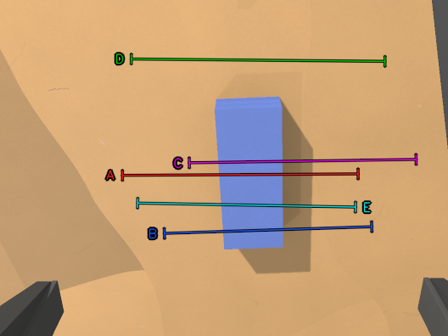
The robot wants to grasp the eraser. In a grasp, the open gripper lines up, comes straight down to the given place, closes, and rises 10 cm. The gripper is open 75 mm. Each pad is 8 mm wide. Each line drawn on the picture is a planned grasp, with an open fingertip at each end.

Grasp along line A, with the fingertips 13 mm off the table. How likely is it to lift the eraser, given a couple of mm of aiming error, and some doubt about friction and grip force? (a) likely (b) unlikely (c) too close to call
b
